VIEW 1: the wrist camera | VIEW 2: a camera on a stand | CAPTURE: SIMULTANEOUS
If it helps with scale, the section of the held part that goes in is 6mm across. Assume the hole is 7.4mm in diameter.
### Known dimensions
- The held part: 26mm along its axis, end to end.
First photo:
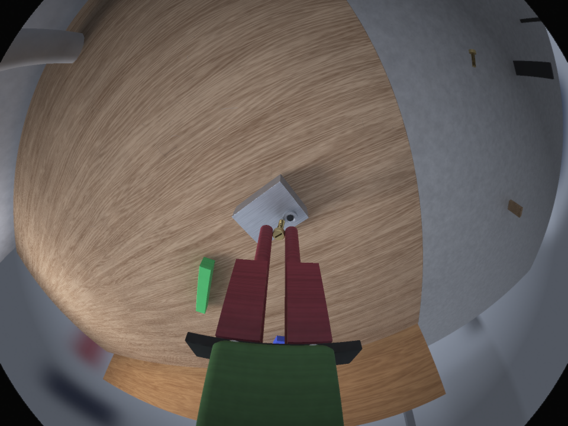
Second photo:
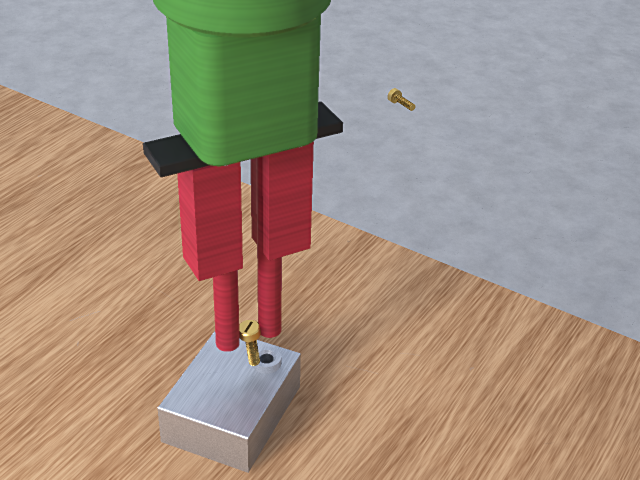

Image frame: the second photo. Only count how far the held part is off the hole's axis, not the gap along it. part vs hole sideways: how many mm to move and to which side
6.3 mm, right
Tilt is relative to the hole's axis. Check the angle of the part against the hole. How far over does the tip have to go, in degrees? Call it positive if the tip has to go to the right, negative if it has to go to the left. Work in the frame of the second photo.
-6.0°
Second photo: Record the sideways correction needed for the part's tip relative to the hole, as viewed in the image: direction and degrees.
Left, 6.0°
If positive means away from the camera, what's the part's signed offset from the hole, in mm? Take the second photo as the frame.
-6.0 mm
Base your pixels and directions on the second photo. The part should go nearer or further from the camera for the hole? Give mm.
Further, 6.0 mm.
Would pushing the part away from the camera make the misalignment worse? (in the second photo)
No
